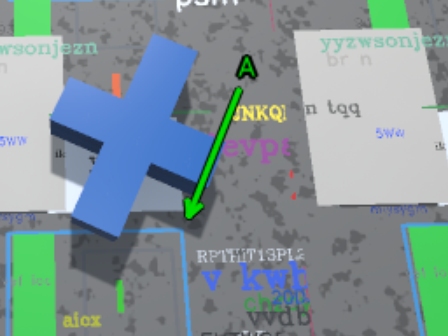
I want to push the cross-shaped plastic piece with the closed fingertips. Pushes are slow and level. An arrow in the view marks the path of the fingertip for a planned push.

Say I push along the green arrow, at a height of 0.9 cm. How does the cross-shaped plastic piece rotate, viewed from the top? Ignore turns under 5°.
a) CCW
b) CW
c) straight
b
